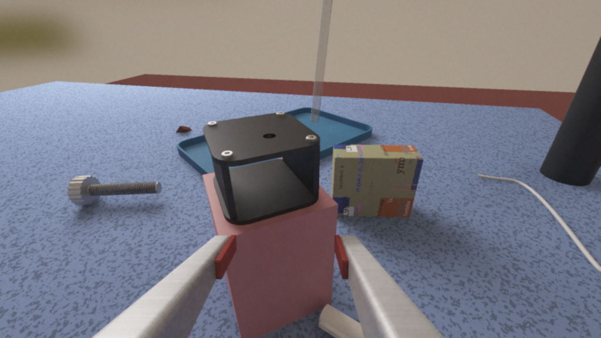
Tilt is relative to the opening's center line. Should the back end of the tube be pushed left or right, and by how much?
Left, 6°
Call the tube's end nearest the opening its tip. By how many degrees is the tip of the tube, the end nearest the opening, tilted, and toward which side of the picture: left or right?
6° to the left
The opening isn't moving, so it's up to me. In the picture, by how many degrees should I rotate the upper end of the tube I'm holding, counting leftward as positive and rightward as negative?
6°
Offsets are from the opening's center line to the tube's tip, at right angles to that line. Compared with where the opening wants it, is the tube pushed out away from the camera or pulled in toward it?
Pushed out
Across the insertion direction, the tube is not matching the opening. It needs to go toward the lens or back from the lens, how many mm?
Toward the lens, 9.8 mm.
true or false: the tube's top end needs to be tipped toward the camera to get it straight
true
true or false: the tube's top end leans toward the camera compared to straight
false
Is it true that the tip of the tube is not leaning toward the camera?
No
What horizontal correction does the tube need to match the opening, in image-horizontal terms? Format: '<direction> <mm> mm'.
left 21.9 mm
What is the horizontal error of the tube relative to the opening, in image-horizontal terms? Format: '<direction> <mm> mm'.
right 21.9 mm
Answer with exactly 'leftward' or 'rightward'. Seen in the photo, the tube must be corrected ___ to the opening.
leftward
